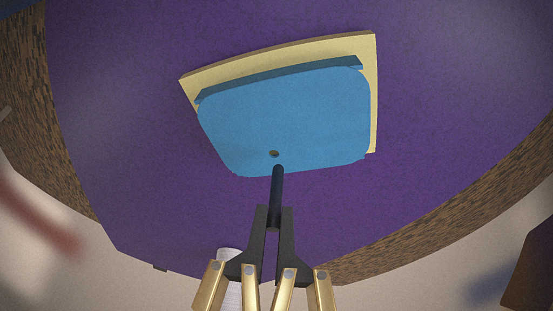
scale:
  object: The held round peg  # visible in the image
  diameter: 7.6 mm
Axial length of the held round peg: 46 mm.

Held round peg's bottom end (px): (278, 165)
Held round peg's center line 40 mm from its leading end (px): (273, 220)
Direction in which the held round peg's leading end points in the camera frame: [0.08, -0.76, 0.65]
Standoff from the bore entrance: 14 mm
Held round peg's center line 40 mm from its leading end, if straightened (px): (275, 218)
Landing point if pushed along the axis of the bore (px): (279, 150)
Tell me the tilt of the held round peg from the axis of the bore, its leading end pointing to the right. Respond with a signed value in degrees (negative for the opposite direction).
1
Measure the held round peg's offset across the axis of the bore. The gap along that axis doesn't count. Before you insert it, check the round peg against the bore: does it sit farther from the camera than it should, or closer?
Closer
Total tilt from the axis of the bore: 3 degrees
